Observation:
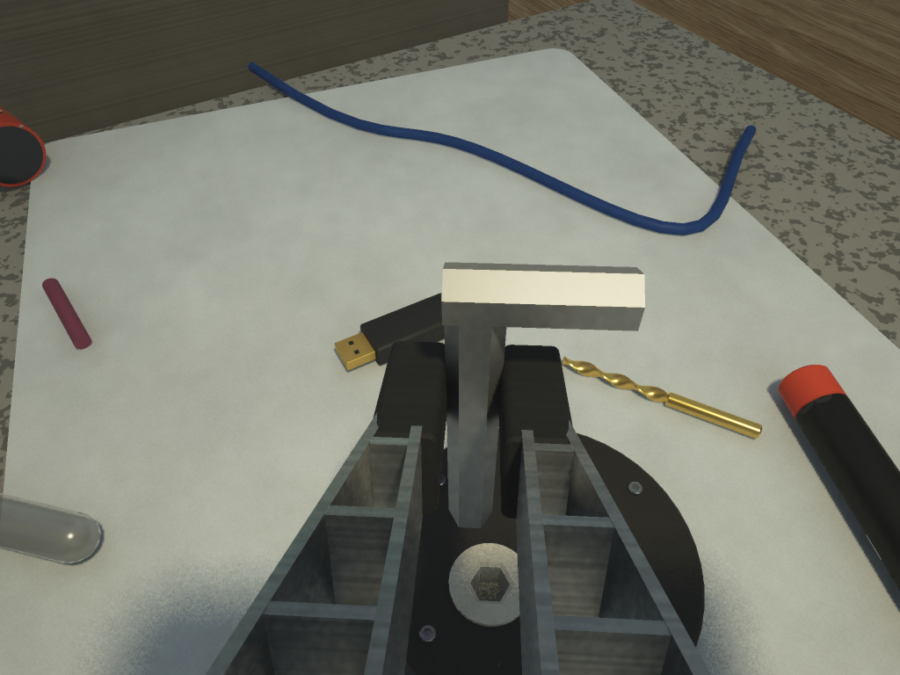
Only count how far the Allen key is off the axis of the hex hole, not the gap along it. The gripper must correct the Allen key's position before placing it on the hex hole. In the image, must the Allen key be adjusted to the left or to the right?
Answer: To the right
